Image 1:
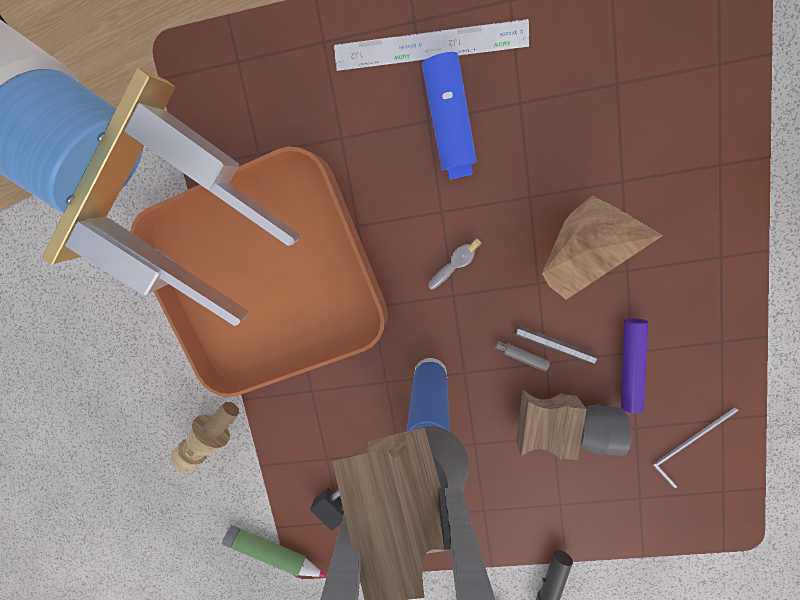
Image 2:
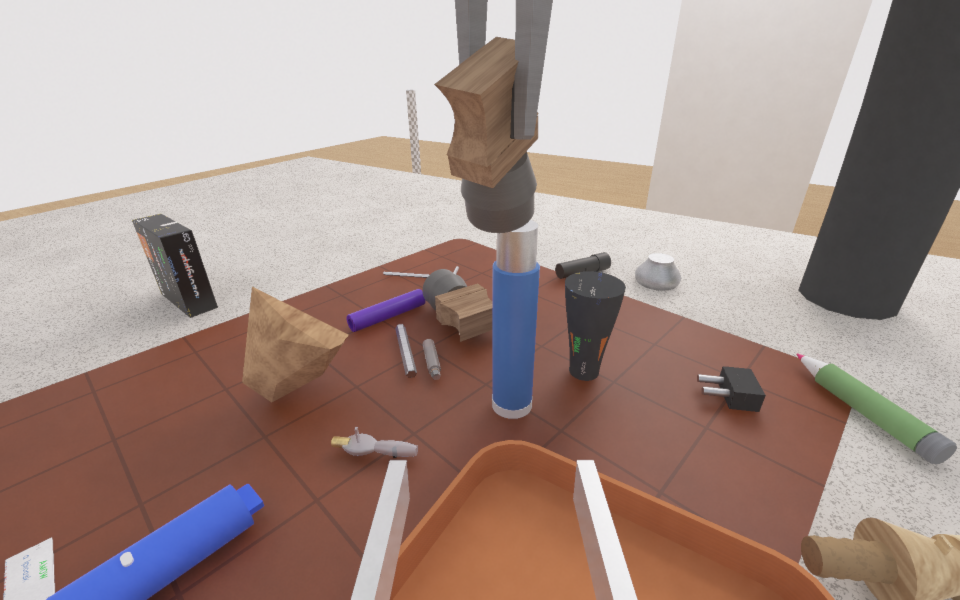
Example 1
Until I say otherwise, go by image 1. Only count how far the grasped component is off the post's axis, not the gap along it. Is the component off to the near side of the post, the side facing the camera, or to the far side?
near

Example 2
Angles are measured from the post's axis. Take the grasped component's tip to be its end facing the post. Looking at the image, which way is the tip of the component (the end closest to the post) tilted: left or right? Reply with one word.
right

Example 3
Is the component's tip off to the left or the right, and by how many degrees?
The right, 15°

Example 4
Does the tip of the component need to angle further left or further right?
Further left

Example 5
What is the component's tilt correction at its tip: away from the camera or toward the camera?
The tip needs 17° toward the camera.

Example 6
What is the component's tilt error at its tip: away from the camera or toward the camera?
The tip is off by 17° away from the camera.

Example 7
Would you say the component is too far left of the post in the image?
No
